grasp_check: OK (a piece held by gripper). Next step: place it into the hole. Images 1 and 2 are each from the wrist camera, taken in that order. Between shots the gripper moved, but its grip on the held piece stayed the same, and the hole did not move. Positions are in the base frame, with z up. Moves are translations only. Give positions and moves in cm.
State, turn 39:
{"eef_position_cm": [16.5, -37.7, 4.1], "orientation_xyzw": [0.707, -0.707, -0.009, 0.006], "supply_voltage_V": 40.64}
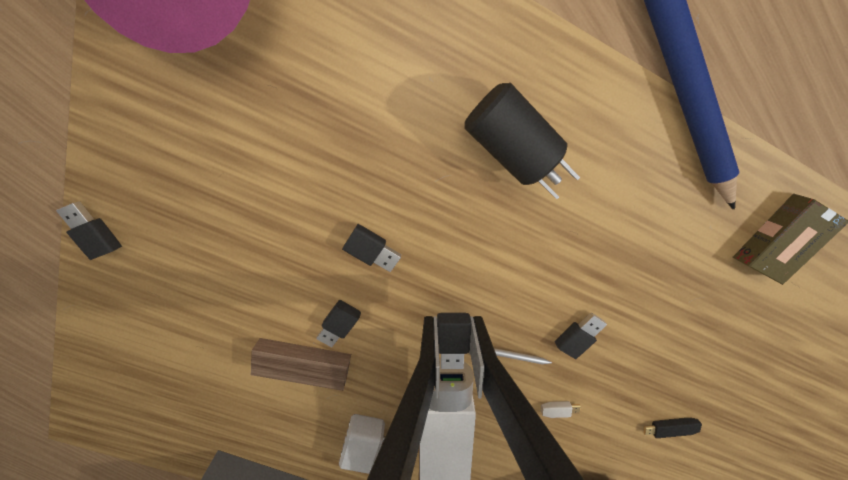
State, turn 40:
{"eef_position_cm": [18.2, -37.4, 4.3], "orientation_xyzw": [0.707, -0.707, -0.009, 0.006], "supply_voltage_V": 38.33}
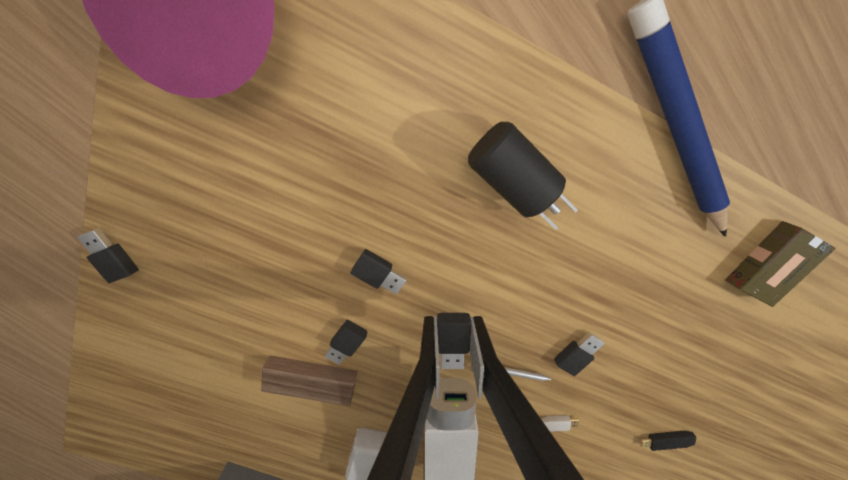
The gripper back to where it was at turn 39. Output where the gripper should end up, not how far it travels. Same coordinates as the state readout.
[16.5, -37.7, 4.1]

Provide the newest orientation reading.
[0.707, -0.707, -0.009, 0.006]
